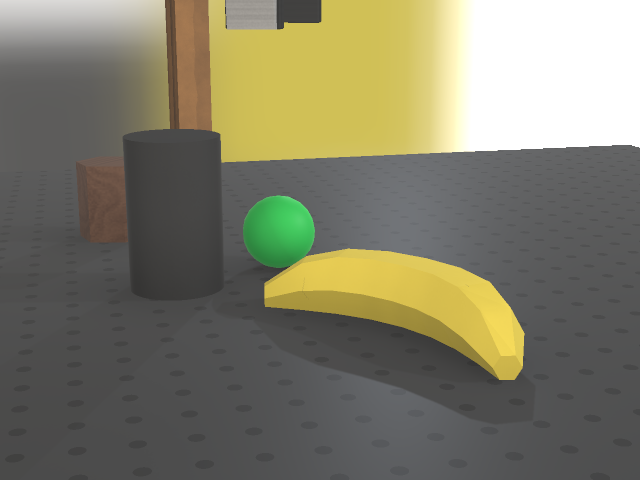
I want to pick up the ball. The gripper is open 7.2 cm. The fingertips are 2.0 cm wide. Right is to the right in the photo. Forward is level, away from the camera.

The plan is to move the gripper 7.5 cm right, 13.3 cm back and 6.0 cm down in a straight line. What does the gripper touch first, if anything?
Nothing
